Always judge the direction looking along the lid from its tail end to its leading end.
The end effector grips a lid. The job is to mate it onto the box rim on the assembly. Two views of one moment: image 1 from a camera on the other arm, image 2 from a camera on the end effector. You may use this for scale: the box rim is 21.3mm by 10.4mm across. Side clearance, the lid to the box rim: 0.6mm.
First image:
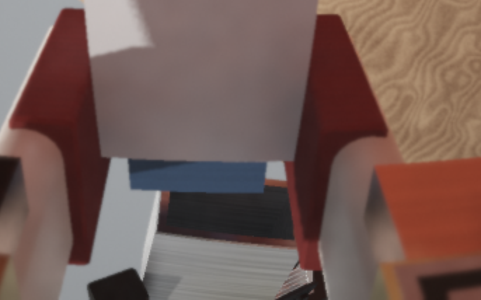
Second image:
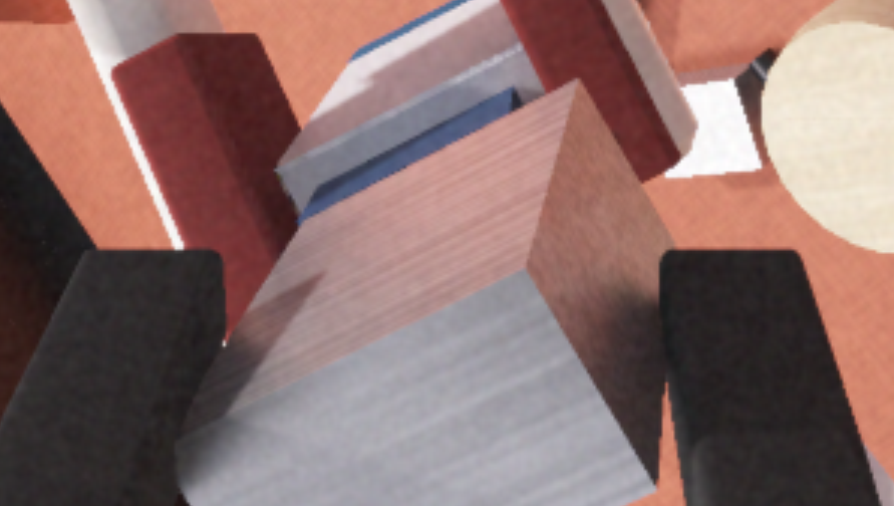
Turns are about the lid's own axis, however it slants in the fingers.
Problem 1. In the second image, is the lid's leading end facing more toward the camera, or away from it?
Away
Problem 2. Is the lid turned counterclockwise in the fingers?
Yes
